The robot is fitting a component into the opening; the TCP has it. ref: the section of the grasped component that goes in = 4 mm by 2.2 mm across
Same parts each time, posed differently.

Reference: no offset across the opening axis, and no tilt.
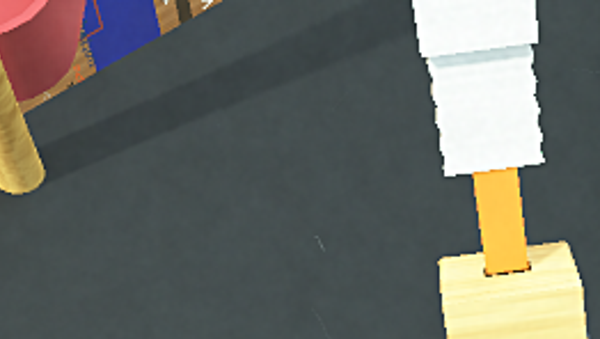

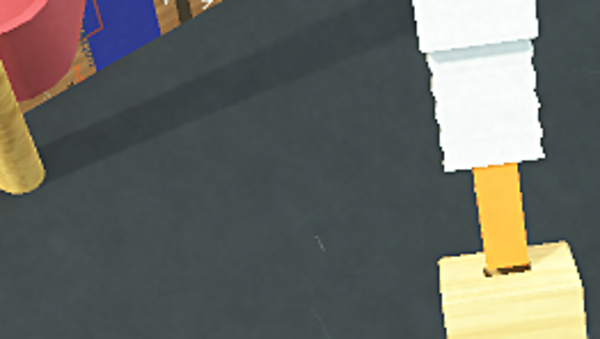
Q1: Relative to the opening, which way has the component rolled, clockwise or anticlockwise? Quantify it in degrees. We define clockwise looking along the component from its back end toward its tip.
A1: 0°

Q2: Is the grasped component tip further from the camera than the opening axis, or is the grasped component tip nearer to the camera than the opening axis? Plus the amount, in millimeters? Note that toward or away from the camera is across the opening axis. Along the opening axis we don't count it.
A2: Further, 0.2 mm

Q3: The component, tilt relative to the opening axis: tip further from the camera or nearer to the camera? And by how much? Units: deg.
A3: 0°

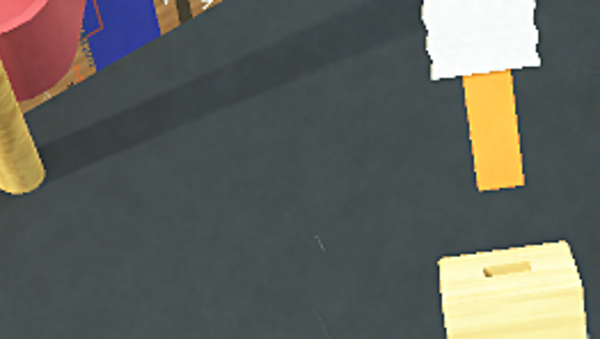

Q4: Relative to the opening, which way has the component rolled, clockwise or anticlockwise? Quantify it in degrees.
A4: 0°

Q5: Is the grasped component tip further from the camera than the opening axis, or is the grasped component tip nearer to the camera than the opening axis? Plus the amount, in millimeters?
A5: Nearer, 3.9 mm

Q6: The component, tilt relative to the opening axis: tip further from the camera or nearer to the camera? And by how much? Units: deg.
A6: 0°

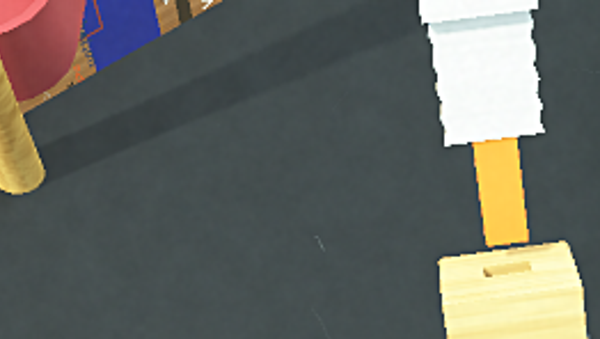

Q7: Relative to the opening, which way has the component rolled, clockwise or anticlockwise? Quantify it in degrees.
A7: 0°

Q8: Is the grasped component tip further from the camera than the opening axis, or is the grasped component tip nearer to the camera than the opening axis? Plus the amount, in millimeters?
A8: Further, 1.9 mm

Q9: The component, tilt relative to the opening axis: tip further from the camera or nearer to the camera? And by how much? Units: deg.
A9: Nearer, 3°

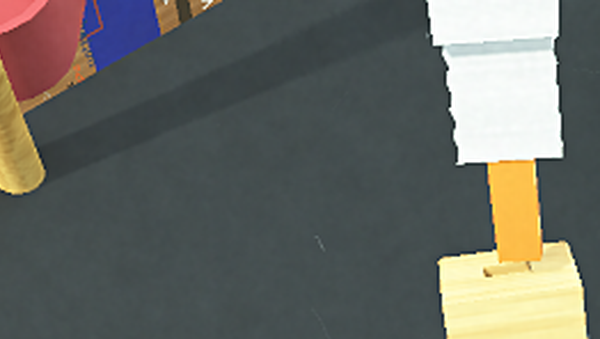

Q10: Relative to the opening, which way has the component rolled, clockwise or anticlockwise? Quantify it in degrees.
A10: Clockwise, 8°

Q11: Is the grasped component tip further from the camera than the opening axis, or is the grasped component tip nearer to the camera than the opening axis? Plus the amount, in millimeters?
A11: Nearer, 3.0 mm

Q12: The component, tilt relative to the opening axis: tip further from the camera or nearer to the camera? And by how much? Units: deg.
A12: Further, 6°

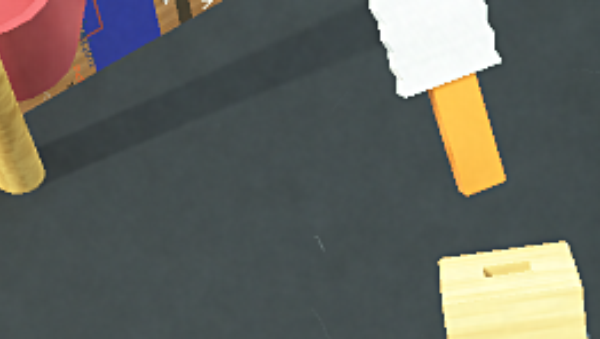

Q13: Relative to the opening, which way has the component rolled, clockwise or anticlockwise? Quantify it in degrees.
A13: Anticlockwise, 15°

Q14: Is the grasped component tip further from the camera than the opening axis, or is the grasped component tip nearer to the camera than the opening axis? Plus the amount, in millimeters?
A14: Nearer, 0.1 mm

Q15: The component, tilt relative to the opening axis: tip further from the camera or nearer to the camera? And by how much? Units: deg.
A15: Nearer, 2°
